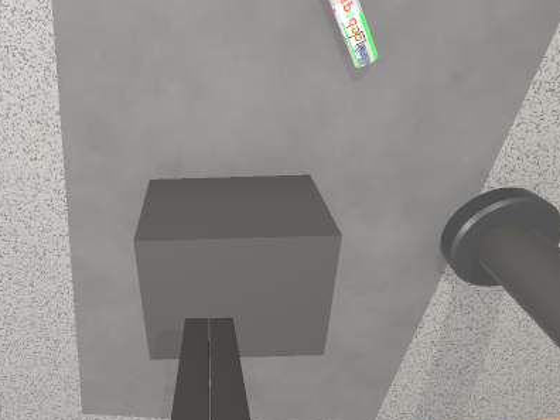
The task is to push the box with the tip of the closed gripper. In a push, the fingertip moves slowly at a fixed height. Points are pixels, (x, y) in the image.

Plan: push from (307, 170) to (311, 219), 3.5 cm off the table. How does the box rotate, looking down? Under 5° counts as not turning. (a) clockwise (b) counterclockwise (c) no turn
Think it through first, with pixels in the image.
In the image, it goes mostly down.
The center of mass is at (233, 263). Projected to the push's height, it's at (232, 255).
The push's line passes right of the center of mass.
Pushing down, right of the center of mass, turns it clockwise.
Answer: a
